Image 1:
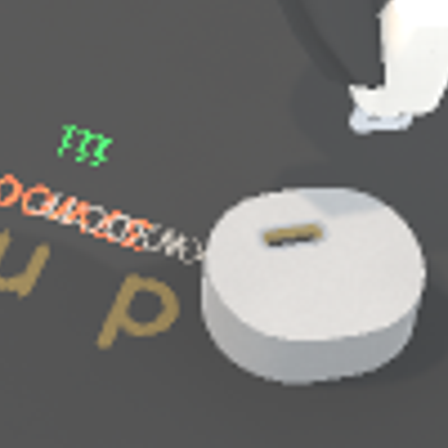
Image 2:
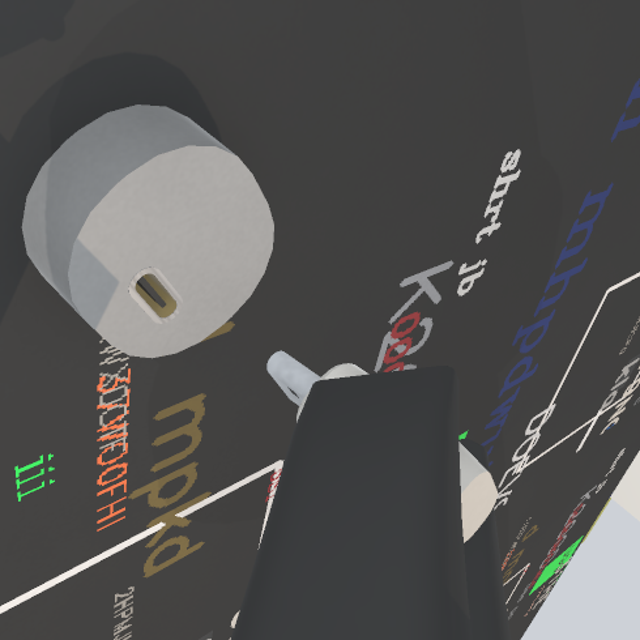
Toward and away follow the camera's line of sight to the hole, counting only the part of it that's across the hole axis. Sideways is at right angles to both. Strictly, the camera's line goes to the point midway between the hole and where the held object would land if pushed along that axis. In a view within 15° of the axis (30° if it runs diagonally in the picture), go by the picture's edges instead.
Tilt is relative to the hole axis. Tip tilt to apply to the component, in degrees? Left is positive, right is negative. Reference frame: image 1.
-7°

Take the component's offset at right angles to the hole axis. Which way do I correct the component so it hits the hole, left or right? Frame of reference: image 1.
left

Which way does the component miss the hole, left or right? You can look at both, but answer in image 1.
right

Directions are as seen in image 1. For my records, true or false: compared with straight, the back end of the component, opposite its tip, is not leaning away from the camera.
True

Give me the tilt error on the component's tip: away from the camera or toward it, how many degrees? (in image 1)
Away from the camera, 3°
